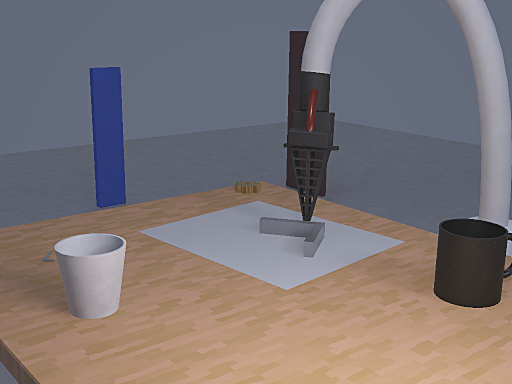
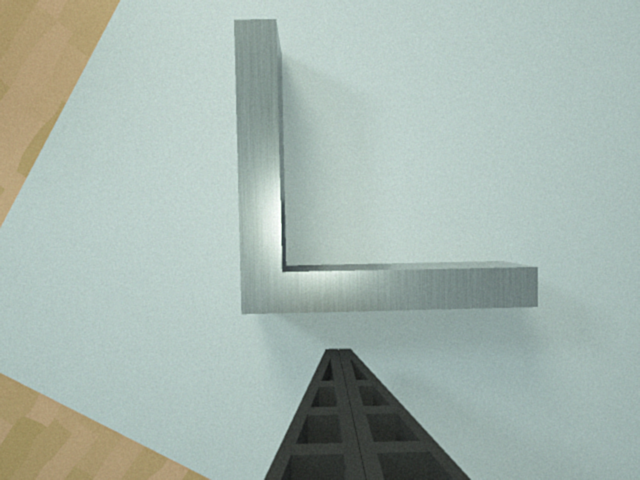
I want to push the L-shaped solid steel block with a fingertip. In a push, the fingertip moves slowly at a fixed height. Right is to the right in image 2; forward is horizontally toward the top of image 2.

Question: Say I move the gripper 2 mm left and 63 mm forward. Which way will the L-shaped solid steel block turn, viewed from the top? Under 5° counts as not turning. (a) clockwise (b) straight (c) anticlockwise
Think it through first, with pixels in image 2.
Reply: The push goes from [338, 369] to [333, 204].
In image 2, it goes mostly up.
The center of mass is at [329, 226].
The push's line passes through the center of mass.
Pushing up, through the center of mass, slides it with almost no turn.
Answer: b

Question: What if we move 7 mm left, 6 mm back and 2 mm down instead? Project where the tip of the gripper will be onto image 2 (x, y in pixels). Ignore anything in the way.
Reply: [318, 382]

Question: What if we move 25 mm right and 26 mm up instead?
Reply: [423, 399]

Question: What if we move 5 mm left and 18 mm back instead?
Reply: [325, 416]

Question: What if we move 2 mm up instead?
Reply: [338, 371]
